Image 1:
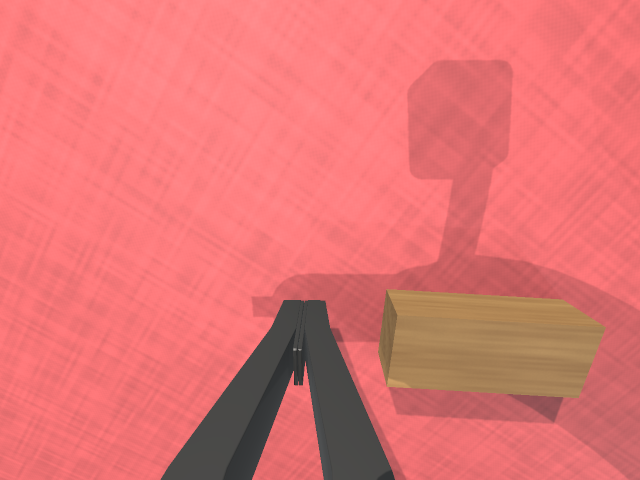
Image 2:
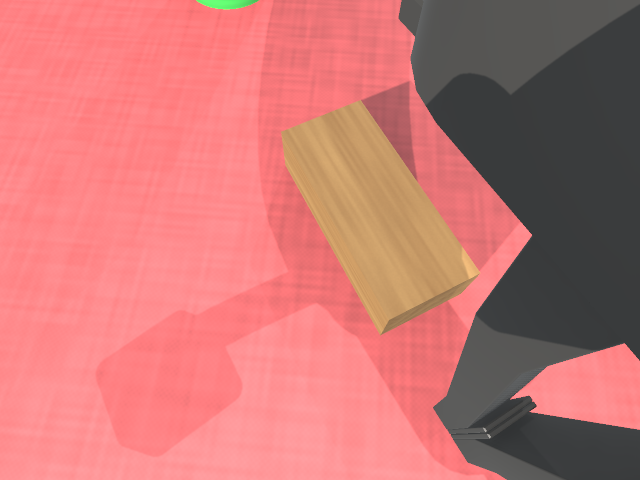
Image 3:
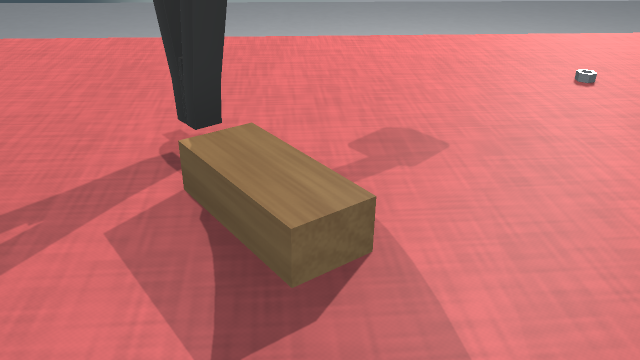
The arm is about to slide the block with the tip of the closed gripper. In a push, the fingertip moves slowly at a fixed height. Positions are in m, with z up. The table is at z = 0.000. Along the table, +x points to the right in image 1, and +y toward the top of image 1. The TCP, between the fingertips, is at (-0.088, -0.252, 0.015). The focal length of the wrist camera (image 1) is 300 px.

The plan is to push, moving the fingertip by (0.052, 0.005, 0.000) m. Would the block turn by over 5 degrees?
Yes

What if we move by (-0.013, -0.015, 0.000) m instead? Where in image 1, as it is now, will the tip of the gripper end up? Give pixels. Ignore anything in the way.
(278, 341)

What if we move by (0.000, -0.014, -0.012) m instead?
(306, 326)
